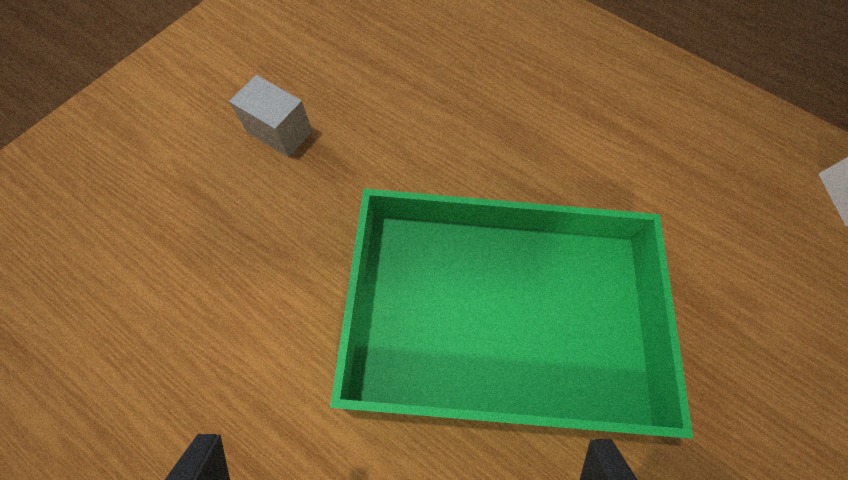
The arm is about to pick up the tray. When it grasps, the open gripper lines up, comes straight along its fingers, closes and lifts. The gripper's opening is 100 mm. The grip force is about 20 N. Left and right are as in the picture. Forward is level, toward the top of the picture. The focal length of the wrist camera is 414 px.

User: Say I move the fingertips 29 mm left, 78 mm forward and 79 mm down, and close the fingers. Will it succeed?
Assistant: Yes.

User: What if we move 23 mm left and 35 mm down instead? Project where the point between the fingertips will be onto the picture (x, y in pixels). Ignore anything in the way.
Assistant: (342, 452)

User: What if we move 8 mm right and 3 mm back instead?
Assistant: (437, 478)

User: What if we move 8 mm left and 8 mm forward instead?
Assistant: (380, 434)

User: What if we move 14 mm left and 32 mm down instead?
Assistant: (368, 453)
